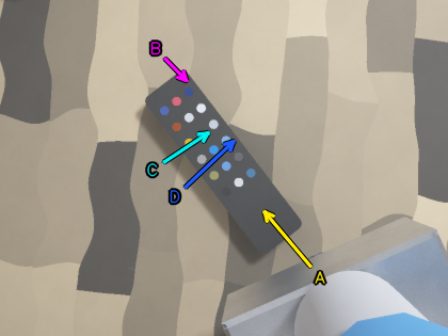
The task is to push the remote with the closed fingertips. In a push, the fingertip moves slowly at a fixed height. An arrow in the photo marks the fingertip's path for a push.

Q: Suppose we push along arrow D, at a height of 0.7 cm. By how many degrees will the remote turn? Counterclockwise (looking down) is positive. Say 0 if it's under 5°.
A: -23
